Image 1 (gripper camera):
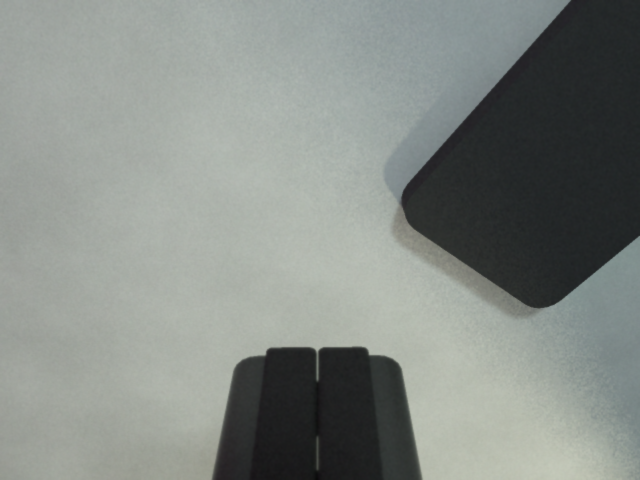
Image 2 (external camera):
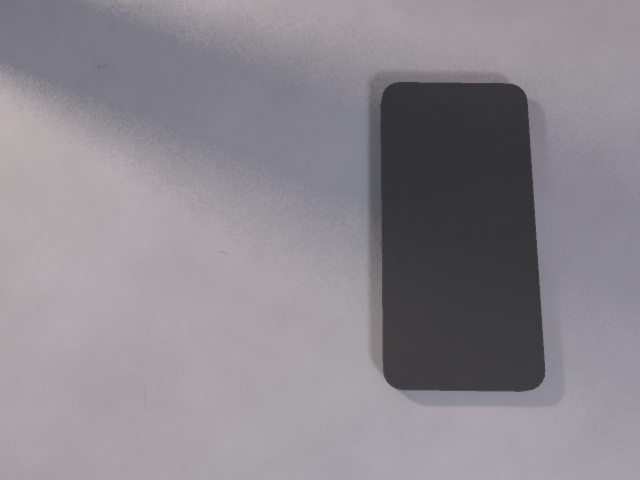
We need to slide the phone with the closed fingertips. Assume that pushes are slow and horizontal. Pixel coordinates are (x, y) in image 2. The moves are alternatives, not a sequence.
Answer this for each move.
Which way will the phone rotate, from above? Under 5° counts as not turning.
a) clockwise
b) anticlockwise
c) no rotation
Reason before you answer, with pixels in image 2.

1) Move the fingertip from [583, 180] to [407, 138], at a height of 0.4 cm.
Center of mass: [457, 230]
Looking along the push, its line passes 3.9 cm right of the center of mass.
Pushing on the right turns it counterclockwise.
Answer: b

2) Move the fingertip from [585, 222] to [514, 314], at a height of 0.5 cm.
Center of mass: [457, 230]
Looking along the push, its line passes 4.4 cm left of the center of mass.
Pushing on the left turns it clockwise.
Answer: a

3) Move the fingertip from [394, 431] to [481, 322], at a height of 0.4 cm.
Center of mass: [457, 230]
Looking along the push, its line passes 3.4 cm right of the center of mass.
Pushing on the right turns it counterclockwise.
Answer: b

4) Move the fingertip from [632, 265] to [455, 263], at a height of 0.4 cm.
Center of mass: [457, 230]
Looking along the push, its line passes 1.6 cm left of the center of mass.
Pushing on the left turns it clockwise.
Answer: a

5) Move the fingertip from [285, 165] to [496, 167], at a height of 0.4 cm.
Center of mass: [457, 230]
Looking along the push, its line passes 3.1 cm left of the center of mass.
Pushing on the left turns it clockwise.
Answer: a
